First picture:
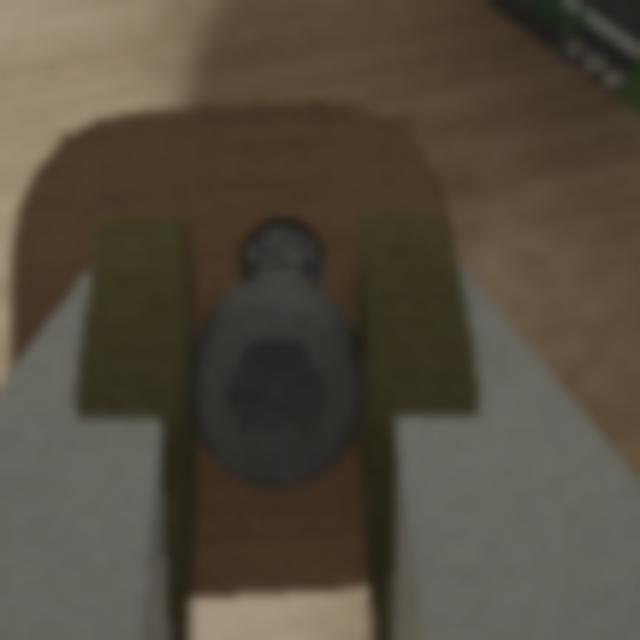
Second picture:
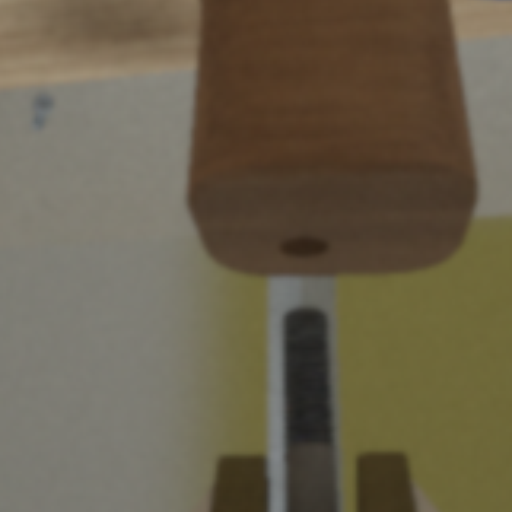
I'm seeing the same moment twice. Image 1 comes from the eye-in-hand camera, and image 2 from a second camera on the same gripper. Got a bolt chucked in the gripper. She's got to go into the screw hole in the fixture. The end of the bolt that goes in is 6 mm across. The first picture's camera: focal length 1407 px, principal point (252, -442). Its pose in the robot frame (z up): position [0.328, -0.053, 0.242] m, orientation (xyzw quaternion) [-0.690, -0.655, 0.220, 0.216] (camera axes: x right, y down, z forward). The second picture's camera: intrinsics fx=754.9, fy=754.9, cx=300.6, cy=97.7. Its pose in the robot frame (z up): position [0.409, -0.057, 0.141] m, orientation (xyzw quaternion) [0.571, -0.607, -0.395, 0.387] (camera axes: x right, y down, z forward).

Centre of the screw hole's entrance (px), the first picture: (282, 264)
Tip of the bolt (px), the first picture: (283, 268)
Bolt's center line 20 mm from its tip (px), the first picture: (279, 336)
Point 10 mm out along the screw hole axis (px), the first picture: (283, 268)
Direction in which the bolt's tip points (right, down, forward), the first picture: [0.03, 0.29, 0.96]
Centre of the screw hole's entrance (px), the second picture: (304, 247)
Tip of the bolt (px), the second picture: (304, 316)
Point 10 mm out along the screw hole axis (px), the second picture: (304, 322)
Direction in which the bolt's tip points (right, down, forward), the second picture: [-0.03, -0.74, 0.67]
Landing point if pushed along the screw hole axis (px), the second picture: (303, 247)
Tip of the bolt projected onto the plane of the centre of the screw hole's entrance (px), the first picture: (282, 265)
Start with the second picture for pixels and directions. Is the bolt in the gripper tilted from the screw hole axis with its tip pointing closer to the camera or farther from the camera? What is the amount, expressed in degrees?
9° farther
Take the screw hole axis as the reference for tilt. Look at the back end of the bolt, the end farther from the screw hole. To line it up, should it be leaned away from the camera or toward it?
Away
